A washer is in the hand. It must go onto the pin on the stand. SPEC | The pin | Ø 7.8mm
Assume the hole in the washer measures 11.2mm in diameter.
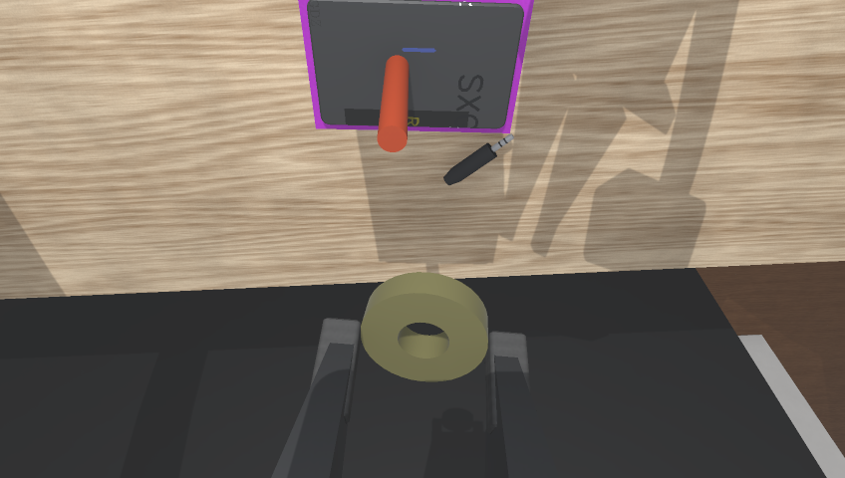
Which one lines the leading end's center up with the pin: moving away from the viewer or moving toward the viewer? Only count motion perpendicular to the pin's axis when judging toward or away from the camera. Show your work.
Leading end at (426, 318), pin at (392, 139)
Gap along the axis ≈ 39.7 mm
Pushed straight on, it lands at (424, 208)
Its miss has a component of 68.0 px away from the viewer
Scale that way ≈ 3.04 px/mm
Offset = 68.0 / 3.04 = 22.4 mm
Answer: toward
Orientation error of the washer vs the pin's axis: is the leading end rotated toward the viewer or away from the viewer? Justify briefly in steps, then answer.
If it were straight, the washer would be seen about 52° from end-on
It's seen about 46° from end-on
Its rear end leans 52 - 46 = 6° toward the viewer, so its leading end points away from the viewer
Answer: away
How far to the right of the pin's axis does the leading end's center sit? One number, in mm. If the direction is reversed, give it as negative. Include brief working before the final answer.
Leading end at (426, 318), pin at (392, 139)
Gap along the axis ≈ 39.7 mm
Pushed straight on, it lands at (424, 208)
Its miss has a component of 32.9 px to the right
Scale that way ≈ 3.66 px/mm
Offset = 32.9 / 3.66 = 9.0 mm
Answer: 9.0
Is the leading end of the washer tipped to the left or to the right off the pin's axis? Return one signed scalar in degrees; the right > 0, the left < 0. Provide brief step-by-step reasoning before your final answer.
Leading end at (426, 318)
10 mm back along its center line: (421, 352)
If it were straight, that would be at (427, 356)
The difference has a component of 6.0 px to the left
At about 4.78 px/mm, that's 6.0 / 4.78 = 1.3 mm
Its rear end leans asin(1.3 / 10) = 7° that way, so its leading end points to the right
Answer: 7
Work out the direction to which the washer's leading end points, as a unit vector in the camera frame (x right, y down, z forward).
[0.11, -0.58, 0.81]
